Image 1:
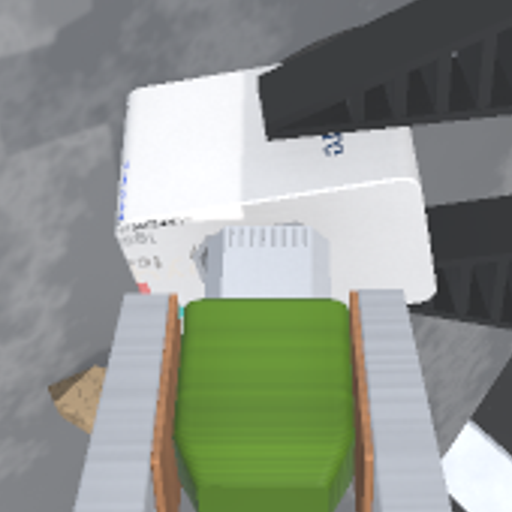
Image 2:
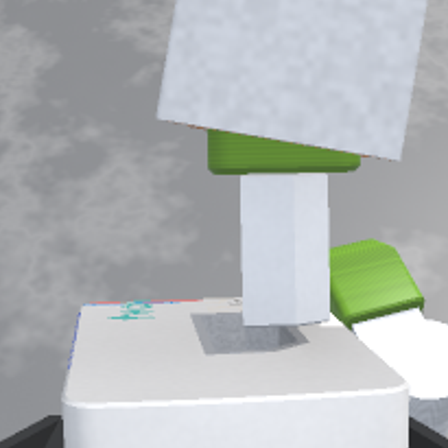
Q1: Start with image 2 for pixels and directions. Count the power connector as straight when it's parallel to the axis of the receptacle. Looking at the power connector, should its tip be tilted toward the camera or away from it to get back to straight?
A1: away
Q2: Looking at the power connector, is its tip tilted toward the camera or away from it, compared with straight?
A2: toward
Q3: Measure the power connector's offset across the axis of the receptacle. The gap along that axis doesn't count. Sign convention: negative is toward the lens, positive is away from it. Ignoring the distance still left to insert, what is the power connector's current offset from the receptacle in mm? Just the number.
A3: -1.5
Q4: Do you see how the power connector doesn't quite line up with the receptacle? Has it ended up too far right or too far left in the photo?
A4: It's ended up too far right.
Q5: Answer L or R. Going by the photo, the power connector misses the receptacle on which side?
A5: R
